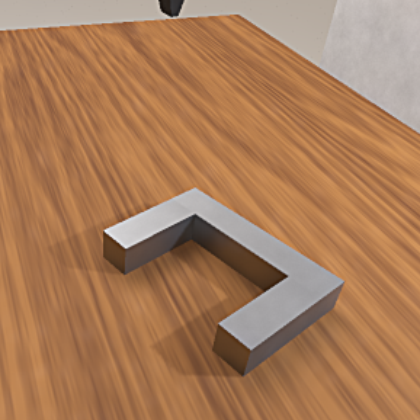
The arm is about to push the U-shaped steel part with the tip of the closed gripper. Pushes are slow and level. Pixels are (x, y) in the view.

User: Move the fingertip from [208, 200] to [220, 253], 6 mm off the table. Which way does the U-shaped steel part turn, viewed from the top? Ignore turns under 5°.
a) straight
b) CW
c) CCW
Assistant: c
